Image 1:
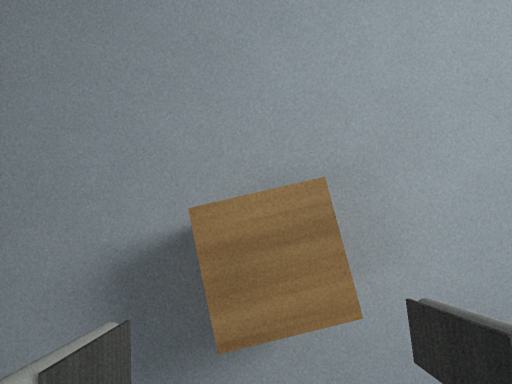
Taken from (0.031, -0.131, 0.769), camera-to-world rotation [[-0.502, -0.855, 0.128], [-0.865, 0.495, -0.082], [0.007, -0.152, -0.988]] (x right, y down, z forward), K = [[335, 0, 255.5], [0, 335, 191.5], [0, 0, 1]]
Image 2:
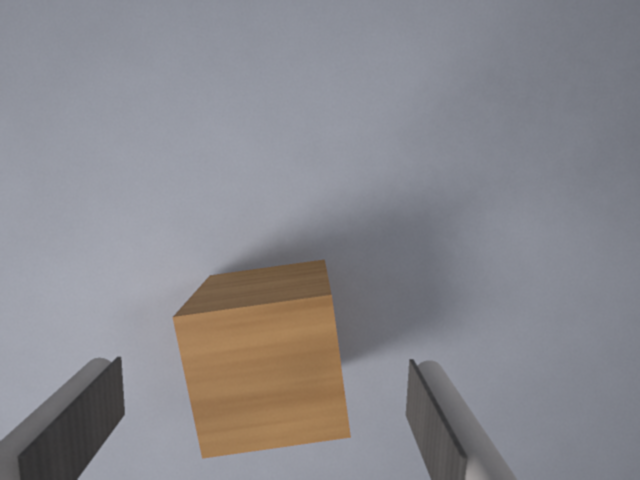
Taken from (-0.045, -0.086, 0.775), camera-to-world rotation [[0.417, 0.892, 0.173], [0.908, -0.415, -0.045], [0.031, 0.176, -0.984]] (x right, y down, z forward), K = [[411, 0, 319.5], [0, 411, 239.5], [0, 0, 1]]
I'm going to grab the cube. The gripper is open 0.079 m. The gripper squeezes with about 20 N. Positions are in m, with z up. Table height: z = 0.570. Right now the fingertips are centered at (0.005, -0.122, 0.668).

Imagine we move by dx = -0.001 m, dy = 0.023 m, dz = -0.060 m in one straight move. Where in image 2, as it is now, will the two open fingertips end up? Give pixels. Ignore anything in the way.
(235, 286) and (422, 288)

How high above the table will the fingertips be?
0.038 m

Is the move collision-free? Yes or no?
No
